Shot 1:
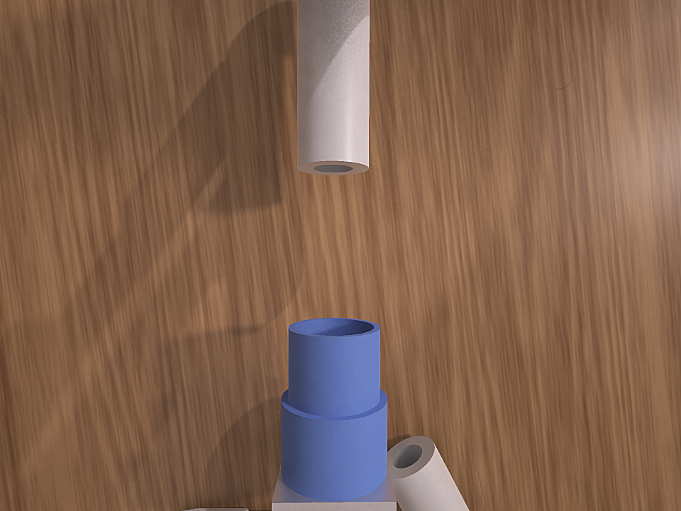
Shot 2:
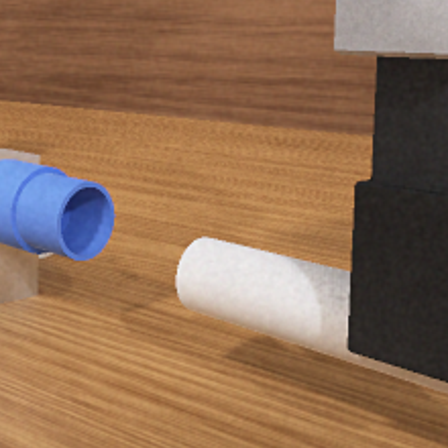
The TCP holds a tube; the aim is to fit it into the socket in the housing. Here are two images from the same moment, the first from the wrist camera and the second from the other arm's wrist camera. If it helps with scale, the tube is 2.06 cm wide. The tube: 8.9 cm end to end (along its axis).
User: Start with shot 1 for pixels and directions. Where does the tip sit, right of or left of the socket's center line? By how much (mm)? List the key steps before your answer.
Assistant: Tip at (333, 168), socket at (334, 326)
Gap along the axis ≈ 44.2 mm
Pushed straight in, it lands at (332, 321)
Its miss has a component of 1.7 px left
Scale that way ≈ 3.54 px/mm
Offset = 1.7 / 3.54 = 0.5 mm
Answer: Left, 0.5 mm
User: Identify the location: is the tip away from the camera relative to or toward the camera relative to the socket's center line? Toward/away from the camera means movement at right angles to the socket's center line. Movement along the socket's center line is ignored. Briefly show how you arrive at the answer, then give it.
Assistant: Shot 1: tip at (333, 168), socket at (334, 326)
Shot 2: tip at (201, 274), socket at (86, 221)
Let g be the gap along the axis, d the offset away from shot 1's camera, and s the offset to the right in shot 1
s ≈ -0.5 mm
In shot 1 it looks 44.6 mm out along the axis: 0.98 g + 0.21 d = 44.6
In shot 2 it looks 6.3 mm across the axis (down is positive): 0.96 d + 0.29 s = 6.3
Solving: g = 44.1 mm, d = 6.7 mm
Answer: Away
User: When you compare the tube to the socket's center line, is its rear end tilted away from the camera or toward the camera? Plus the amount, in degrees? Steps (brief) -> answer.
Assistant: If it were straight, the tube would be seen about 101° from end-on
It's seen about 101° from end-on
Its rear end leans 101 - 101 = 0°
Answer: 0°
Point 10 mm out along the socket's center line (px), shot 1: (334, 289)
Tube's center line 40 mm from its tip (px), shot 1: (333, 27)
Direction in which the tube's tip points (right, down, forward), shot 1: [0.00, 1.00, 0.03]
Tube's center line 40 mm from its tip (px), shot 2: (335, 312)
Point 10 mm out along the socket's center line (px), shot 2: (109, 227)
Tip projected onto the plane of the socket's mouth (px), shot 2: (87, 242)
